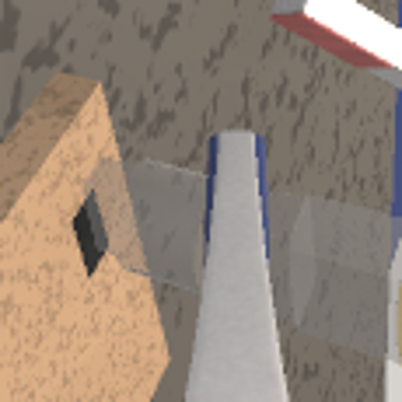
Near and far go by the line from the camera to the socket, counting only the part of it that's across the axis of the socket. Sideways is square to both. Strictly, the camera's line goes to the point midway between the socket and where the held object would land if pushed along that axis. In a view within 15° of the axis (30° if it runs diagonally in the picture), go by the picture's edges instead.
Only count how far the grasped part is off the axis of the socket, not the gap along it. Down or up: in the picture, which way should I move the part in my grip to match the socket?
down
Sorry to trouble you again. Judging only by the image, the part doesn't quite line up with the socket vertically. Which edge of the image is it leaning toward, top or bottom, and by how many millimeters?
Top, 5 mm
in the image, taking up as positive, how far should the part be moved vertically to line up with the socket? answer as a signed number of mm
-5 mm
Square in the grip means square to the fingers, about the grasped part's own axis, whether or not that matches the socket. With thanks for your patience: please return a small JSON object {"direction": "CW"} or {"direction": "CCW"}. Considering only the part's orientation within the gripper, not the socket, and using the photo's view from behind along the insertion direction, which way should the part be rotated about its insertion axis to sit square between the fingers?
{"direction": "CW"}
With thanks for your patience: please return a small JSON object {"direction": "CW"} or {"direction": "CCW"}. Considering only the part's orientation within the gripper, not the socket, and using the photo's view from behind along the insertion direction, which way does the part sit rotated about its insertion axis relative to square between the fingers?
{"direction": "CCW"}
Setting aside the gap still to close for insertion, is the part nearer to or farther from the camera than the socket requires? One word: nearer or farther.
nearer
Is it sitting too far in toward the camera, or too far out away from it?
Too far in toward the camera
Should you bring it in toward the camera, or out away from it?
Out away from it
